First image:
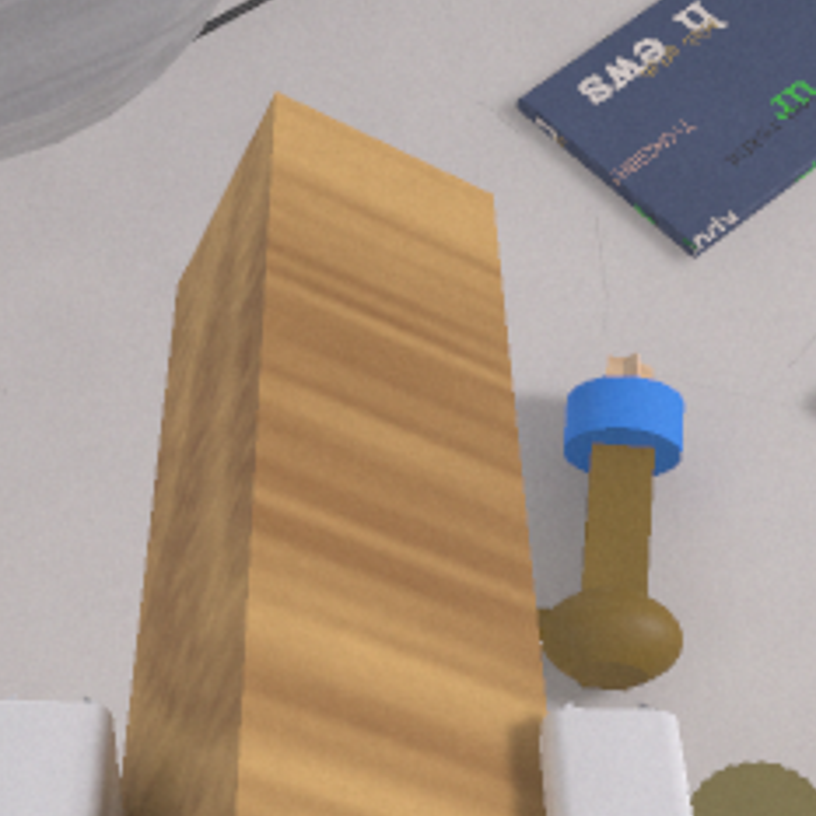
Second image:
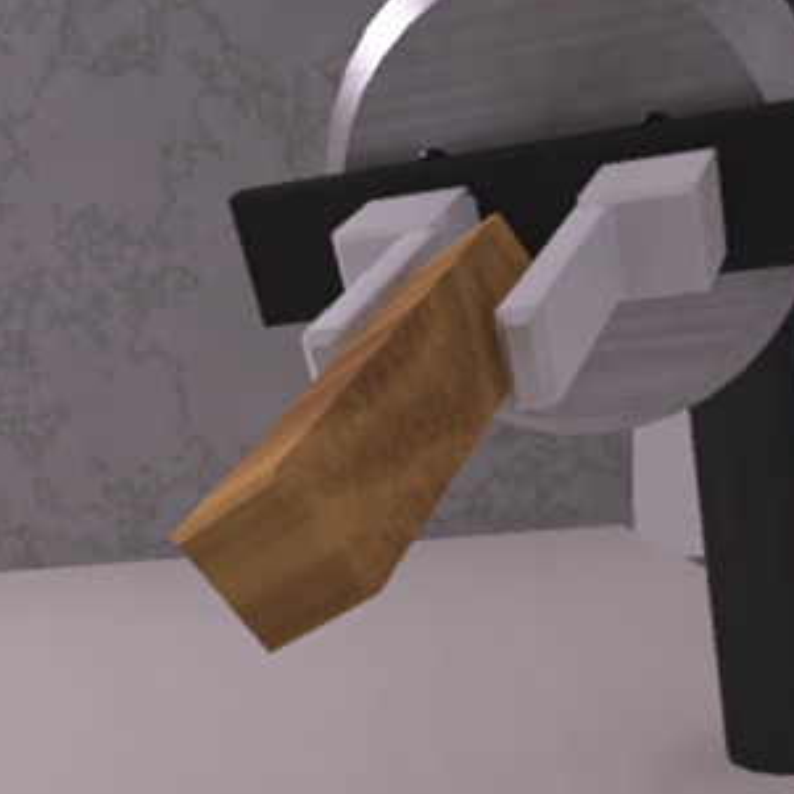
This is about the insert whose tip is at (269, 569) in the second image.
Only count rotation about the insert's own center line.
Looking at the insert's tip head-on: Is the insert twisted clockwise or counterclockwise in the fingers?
Counterclockwise

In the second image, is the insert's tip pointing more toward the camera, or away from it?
Toward

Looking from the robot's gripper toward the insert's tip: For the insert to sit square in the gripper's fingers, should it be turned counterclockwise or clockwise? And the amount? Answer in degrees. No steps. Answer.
Counterclockwise, 26°

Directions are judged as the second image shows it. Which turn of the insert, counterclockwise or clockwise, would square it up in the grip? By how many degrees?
Clockwise, 26°
